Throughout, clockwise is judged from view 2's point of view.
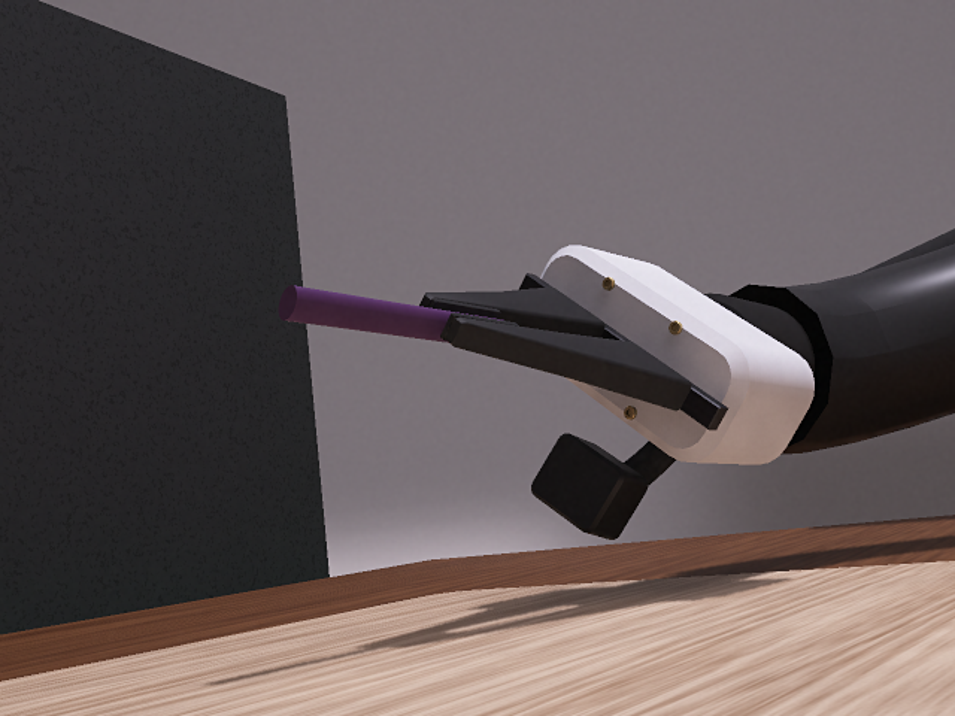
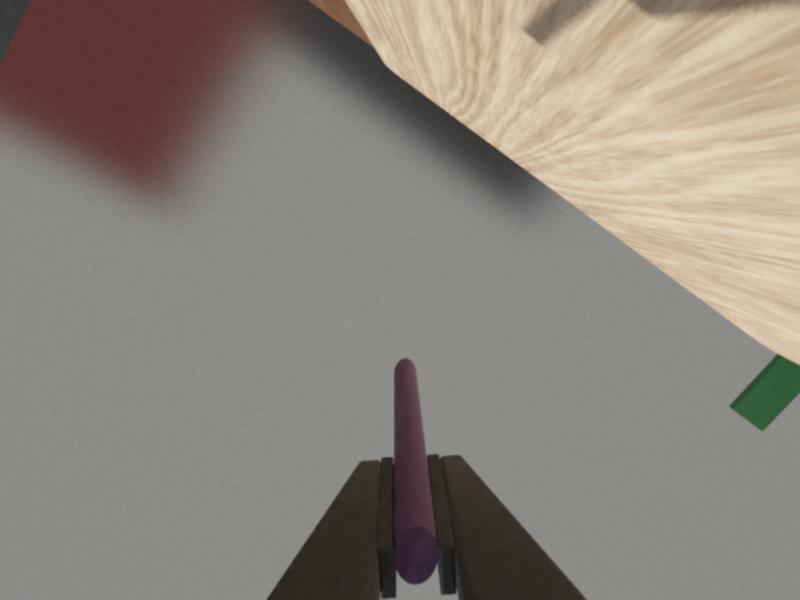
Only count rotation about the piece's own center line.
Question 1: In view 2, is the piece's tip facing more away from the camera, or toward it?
Away

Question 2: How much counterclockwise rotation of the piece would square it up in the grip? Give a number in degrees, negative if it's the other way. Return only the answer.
6
